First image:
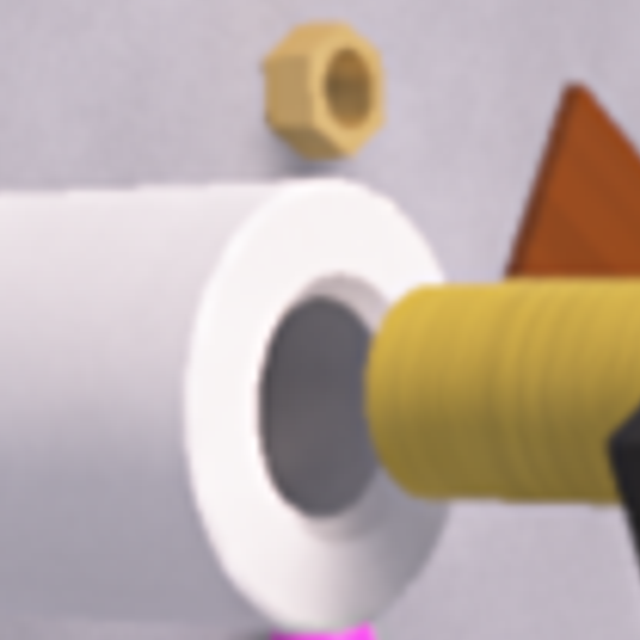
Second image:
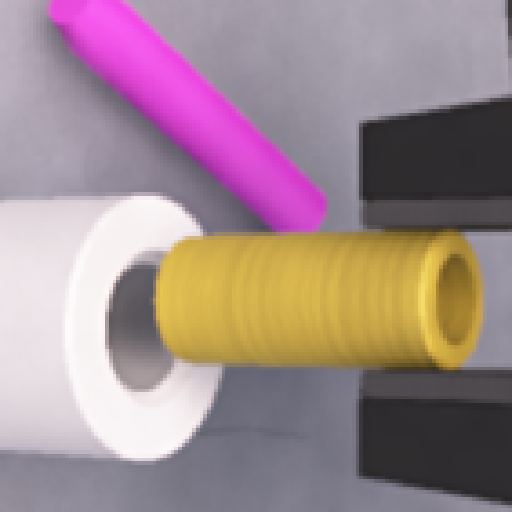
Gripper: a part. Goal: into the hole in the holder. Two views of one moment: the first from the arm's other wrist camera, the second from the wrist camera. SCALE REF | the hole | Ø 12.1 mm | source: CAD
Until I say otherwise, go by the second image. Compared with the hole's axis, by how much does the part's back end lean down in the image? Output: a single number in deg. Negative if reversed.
0
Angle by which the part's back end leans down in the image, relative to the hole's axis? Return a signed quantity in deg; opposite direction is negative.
0
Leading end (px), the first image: (430, 391)
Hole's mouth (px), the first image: (342, 408)
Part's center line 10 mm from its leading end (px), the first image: (589, 393)
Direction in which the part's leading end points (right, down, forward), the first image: [-0.86, -0.01, 0.51]
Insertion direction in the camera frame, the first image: [-0.85, -0.01, 0.52]
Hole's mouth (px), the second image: (154, 327)
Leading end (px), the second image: (193, 299)
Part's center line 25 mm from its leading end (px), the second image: (439, 299)
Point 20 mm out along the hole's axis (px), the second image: (342, 331)
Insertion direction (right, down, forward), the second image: [-0.85, -0.01, 0.52]
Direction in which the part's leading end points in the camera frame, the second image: [-0.86, 0.00, 0.51]
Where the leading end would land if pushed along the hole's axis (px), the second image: (157, 299)
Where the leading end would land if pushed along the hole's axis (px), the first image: (369, 391)
